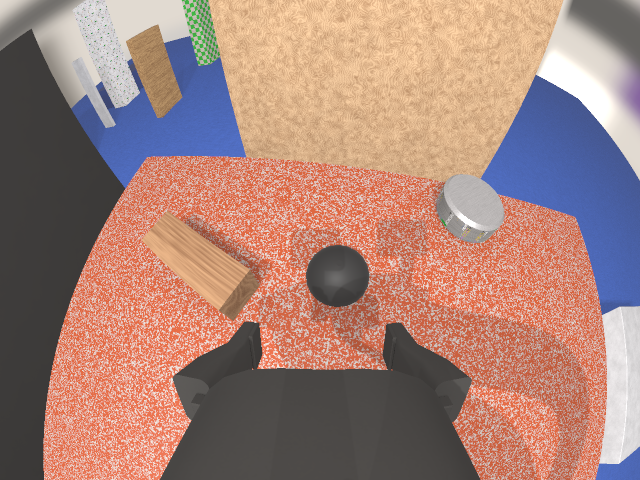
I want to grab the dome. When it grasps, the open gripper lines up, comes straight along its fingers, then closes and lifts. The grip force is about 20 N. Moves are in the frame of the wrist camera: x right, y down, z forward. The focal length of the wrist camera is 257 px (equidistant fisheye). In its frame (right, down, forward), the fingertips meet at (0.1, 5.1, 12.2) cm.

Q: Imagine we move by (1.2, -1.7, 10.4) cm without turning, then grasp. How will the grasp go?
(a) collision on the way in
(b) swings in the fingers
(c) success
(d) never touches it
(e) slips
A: e

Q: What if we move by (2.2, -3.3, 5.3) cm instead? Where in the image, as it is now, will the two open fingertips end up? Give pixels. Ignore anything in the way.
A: (308, 266) and (397, 266)

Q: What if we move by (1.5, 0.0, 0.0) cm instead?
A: (289, 340) and (411, 337)

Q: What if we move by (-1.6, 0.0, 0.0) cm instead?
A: (232, 336) and (354, 341)

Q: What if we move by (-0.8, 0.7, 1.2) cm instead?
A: (253, 341) and (365, 344)

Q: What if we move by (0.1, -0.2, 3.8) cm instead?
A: (274, 314) and (371, 315)

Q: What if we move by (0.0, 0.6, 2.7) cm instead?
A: (271, 331) and (373, 332)

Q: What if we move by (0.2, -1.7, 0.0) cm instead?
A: (263, 307) and (389, 308)

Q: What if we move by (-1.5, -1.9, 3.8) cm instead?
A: (250, 289) and (348, 290)
